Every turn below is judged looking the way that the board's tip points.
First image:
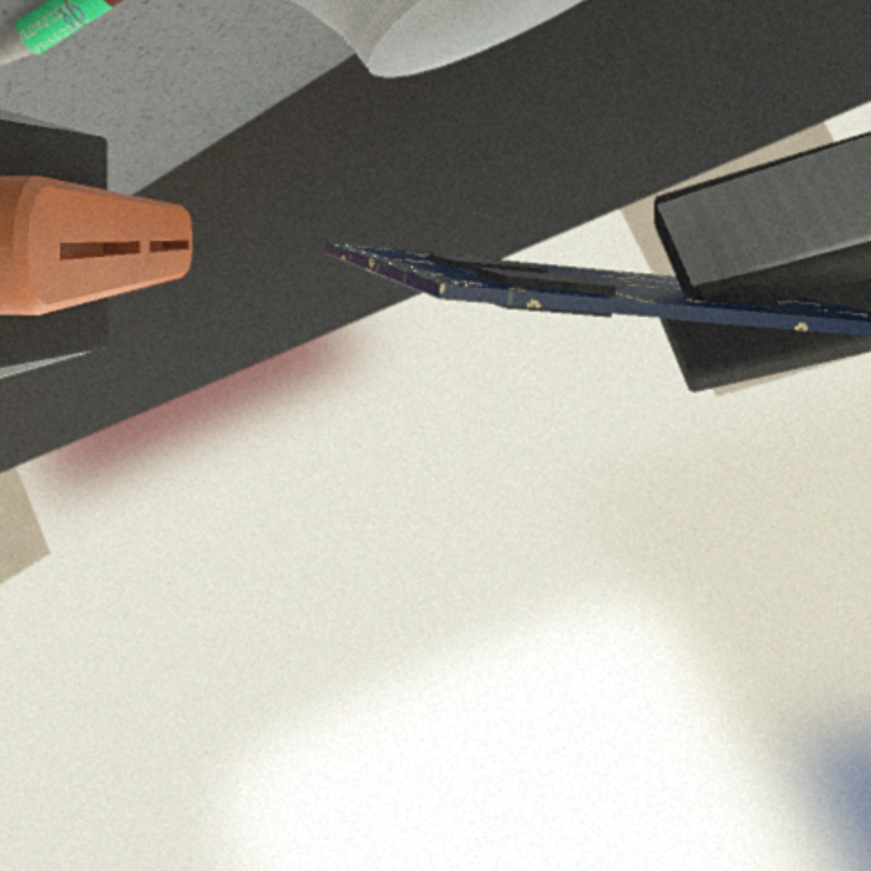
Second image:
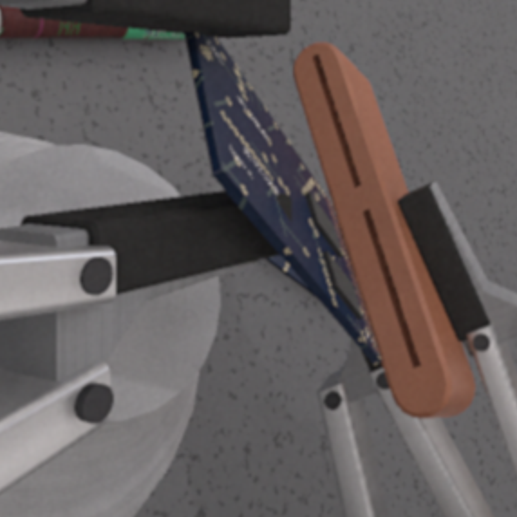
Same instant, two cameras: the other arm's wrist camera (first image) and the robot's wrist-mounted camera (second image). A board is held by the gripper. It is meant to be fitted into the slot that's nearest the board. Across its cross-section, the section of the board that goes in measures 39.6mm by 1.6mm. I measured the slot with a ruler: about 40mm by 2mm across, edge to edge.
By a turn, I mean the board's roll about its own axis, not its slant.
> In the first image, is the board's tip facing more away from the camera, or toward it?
toward
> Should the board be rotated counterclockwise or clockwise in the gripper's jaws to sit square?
clockwise
